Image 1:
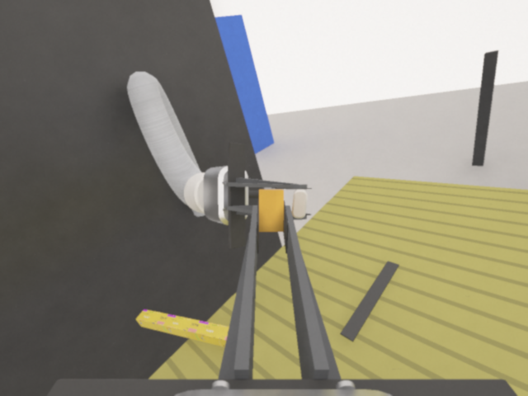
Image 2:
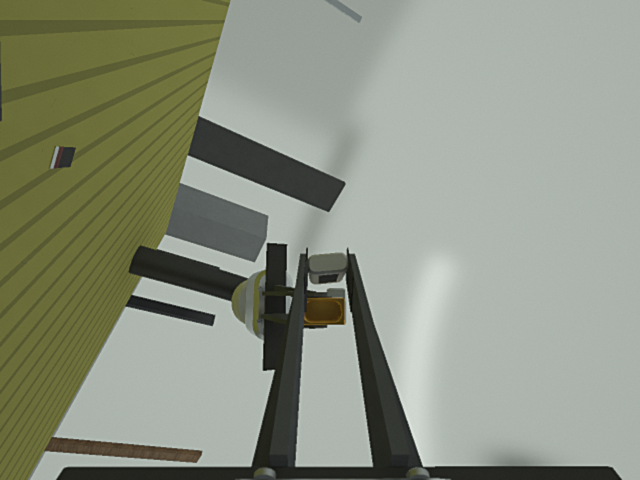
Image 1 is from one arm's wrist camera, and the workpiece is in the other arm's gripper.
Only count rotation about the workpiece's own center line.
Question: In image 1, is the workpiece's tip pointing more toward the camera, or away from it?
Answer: Toward
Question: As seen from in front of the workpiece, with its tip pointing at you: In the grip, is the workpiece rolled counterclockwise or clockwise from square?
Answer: Clockwise
